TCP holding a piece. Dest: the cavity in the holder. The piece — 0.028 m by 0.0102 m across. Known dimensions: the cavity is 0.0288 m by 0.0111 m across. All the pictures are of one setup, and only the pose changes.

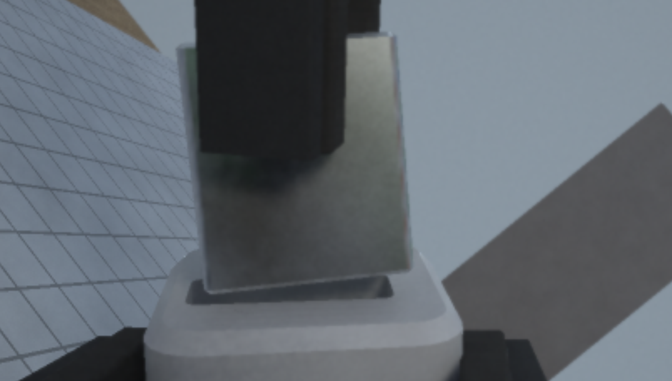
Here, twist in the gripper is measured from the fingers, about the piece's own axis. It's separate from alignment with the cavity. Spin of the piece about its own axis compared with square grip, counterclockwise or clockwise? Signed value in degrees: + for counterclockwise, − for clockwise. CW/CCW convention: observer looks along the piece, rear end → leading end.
17
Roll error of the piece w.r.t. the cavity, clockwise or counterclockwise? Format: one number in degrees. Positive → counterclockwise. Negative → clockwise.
0
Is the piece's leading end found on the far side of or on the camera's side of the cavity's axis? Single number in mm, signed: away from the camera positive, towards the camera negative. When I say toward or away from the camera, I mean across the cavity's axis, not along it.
-4.7
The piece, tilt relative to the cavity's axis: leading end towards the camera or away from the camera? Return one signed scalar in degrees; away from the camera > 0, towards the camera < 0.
-5
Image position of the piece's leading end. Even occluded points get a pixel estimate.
[310, 275]
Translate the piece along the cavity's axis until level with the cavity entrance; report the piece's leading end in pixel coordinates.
[311, 299]

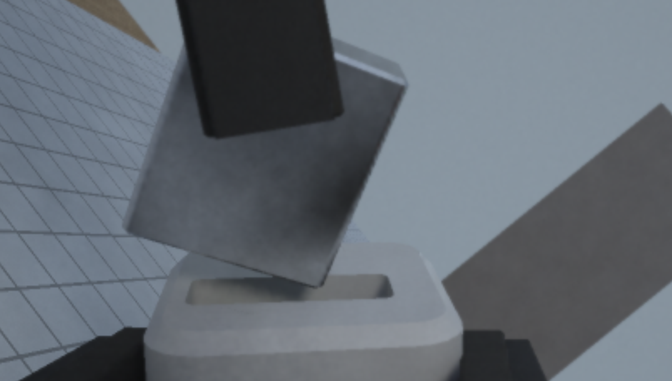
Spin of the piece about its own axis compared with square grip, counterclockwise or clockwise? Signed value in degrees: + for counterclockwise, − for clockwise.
4
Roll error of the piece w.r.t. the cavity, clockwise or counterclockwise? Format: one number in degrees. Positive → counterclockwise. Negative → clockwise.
2
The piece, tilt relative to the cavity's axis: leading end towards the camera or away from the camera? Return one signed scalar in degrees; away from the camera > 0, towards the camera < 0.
10
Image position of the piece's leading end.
[226, 247]
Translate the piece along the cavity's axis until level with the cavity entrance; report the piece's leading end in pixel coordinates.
[228, 291]

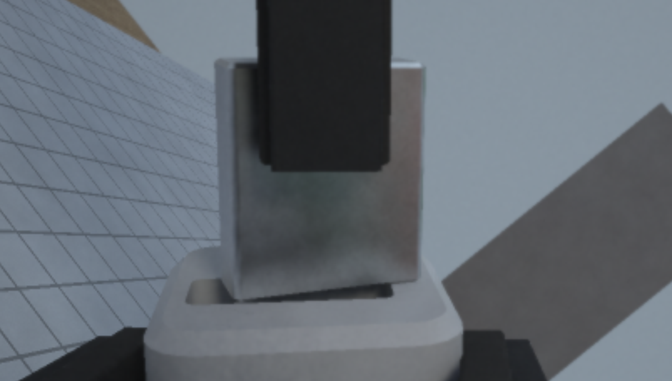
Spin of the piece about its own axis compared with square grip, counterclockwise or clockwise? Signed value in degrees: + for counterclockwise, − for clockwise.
14
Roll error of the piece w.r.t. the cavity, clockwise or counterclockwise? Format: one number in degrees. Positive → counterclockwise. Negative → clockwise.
14
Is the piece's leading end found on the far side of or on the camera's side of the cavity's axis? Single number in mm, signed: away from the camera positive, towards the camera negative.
2.1
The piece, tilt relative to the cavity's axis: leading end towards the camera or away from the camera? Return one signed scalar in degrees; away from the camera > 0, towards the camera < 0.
0
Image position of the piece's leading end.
[323, 282]
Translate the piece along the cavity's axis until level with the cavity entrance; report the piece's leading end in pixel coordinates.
[323, 283]

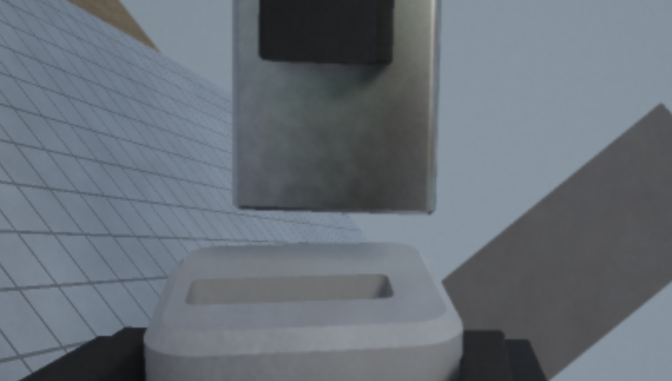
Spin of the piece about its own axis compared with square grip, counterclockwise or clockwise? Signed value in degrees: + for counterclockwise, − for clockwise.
3
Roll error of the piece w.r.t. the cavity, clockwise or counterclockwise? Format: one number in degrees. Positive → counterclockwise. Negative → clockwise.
-10
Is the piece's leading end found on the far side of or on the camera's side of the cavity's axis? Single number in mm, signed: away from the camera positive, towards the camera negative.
0.1
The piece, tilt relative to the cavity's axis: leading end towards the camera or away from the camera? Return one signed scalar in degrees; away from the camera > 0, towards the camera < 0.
-6
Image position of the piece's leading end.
[337, 208]
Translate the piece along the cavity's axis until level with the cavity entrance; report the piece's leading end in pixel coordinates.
[337, 287]

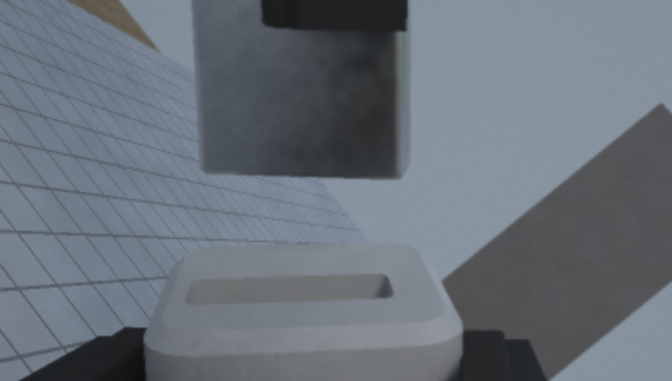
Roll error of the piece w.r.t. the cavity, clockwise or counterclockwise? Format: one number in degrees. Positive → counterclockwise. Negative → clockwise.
-14
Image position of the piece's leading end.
[308, 170]
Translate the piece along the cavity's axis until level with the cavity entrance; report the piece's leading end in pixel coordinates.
[309, 288]
